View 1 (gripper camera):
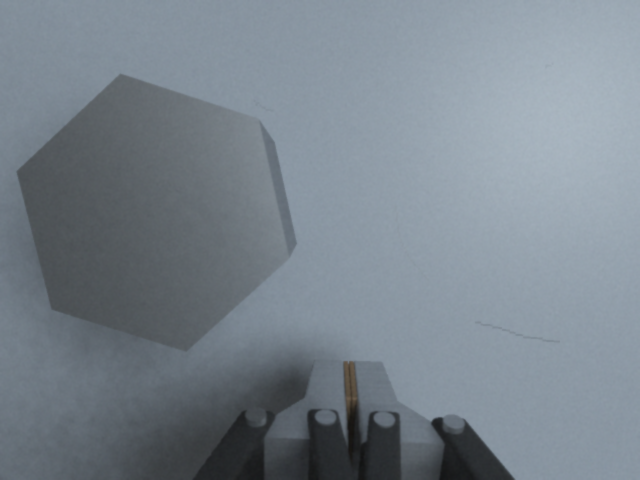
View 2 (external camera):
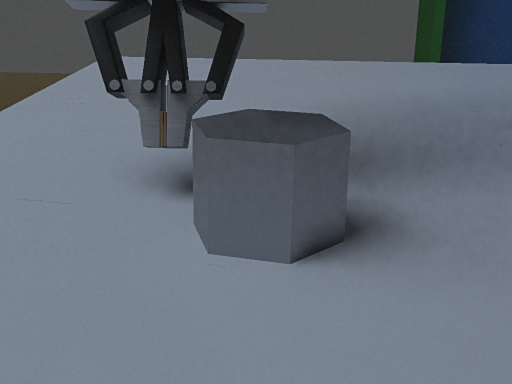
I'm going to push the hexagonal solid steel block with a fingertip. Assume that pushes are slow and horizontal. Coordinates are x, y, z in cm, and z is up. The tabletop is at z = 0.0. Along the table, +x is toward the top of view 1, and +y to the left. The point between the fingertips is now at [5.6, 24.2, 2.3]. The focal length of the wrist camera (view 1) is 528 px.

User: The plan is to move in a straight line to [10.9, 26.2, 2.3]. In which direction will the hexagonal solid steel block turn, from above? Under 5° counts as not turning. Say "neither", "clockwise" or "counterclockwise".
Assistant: counterclockwise

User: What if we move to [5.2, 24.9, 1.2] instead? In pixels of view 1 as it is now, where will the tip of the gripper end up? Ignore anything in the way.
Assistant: [321, 397]
